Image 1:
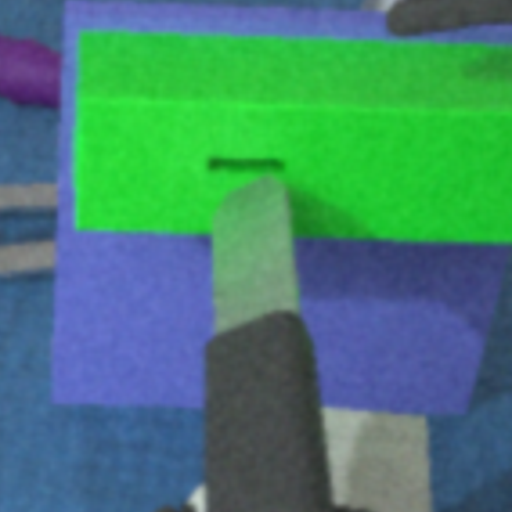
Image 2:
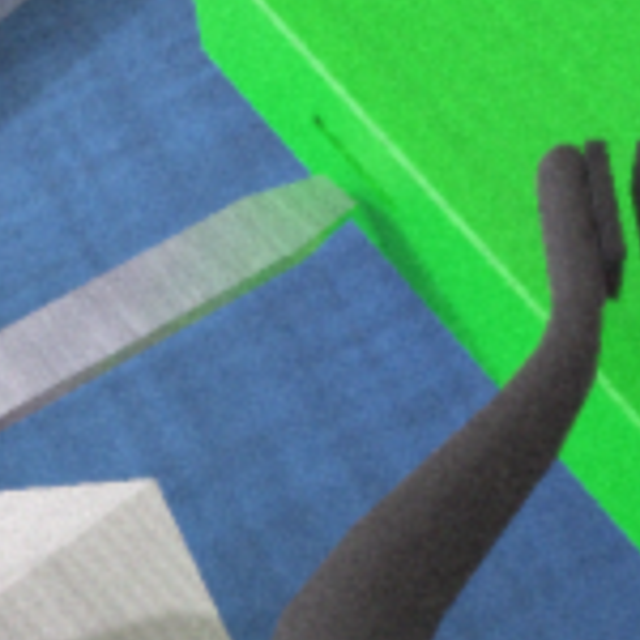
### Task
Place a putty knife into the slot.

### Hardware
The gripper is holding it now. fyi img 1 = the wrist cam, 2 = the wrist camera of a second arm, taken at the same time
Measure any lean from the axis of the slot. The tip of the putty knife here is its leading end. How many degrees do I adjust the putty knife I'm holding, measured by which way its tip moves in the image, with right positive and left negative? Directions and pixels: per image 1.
-5°
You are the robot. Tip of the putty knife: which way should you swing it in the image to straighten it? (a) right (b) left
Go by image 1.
b
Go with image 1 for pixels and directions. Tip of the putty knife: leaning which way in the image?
Right
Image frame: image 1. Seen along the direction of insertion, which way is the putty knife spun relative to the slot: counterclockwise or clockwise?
It's spun counterclockwise.
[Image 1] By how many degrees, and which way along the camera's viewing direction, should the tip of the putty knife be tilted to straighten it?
2° toward the camera
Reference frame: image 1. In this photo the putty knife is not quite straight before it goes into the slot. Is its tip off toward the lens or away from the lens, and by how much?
Away from the lens, 2°
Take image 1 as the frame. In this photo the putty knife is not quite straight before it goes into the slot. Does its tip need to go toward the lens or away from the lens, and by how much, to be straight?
Toward the lens, 2°
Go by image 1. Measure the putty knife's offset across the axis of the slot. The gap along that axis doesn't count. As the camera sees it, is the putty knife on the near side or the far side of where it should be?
the far side
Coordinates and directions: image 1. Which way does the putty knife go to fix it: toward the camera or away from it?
Toward the camera, 2.5 mm.
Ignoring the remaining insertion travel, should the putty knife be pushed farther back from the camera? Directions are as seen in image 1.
No.
